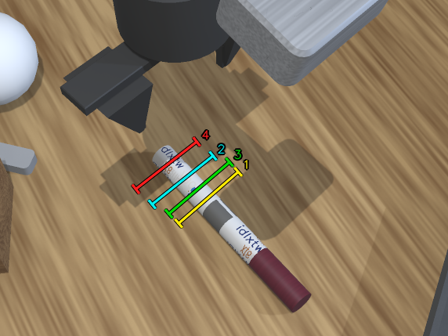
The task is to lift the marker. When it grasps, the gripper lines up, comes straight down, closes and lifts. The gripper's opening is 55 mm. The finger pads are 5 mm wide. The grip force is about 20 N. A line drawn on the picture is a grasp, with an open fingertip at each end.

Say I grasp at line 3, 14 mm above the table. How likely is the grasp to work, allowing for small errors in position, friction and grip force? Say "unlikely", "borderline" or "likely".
unlikely
